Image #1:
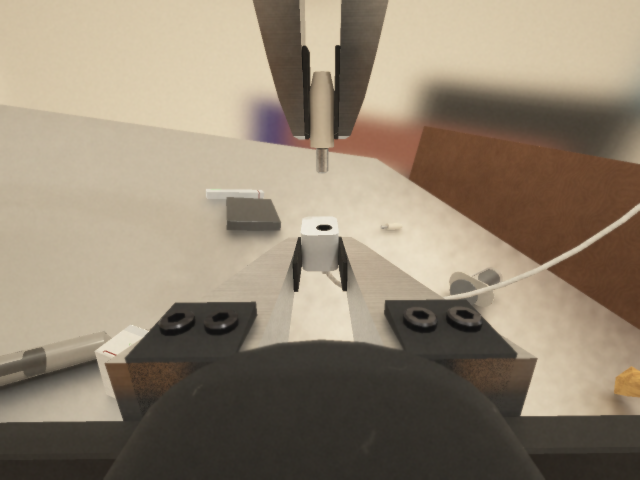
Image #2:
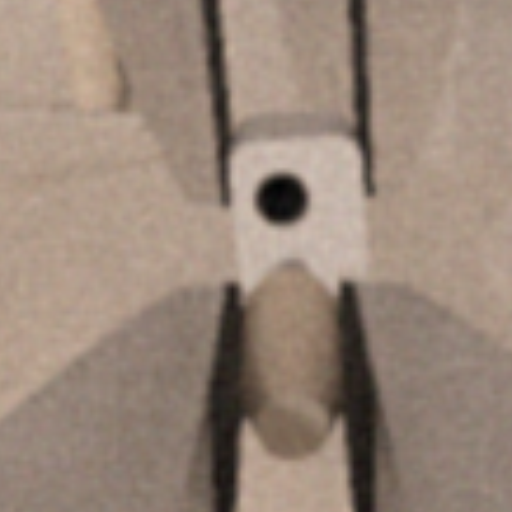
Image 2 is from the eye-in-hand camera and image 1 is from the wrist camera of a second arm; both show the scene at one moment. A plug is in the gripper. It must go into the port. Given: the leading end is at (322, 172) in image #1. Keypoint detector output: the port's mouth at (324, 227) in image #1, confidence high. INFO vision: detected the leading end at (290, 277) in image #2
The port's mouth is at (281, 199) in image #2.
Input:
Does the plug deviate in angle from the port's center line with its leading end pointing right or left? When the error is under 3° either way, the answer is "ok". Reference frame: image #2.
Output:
ok

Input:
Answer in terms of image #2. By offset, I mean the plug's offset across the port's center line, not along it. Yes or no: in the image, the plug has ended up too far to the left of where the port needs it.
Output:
No

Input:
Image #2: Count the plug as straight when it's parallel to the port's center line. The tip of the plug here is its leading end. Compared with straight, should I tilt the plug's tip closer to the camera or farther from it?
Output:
Farther from the camera.

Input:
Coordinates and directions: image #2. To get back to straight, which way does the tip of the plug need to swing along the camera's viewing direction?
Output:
Away from the camera

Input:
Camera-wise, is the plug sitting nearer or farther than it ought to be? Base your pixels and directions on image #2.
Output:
farther

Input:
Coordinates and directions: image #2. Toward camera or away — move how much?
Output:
2.8 mm toward the camera.
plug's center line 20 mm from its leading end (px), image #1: (322, 123)
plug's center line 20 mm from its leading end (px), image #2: (291, 345)
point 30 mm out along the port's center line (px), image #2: (282, 266)
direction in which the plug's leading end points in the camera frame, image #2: [-0.02, -0.35, 0.94]
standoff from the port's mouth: 25.4 mm
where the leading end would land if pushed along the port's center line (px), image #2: (289, 219)
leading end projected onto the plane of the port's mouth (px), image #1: (322, 225)
